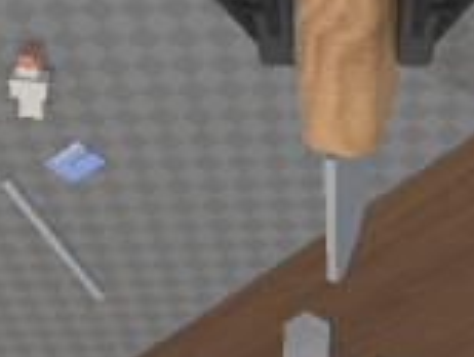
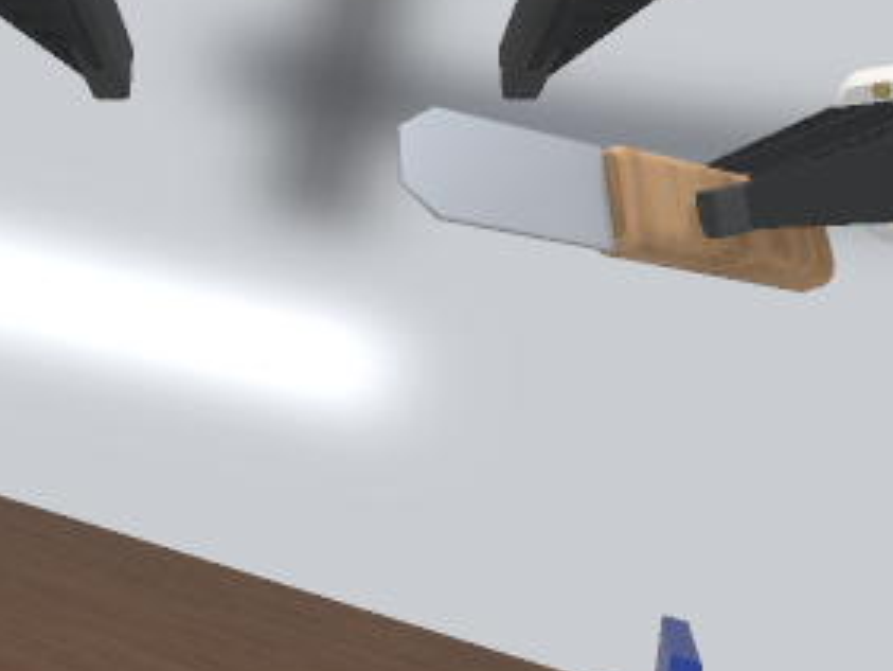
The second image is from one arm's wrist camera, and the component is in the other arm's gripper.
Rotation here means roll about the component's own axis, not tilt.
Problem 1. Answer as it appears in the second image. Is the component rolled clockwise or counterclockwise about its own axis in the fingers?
Counterclockwise
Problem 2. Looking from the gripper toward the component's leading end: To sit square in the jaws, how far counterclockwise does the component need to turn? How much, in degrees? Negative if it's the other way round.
18
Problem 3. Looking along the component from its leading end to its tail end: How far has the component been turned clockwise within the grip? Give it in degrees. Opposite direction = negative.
-18
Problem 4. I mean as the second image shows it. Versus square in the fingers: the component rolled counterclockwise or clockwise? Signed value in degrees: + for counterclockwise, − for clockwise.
18
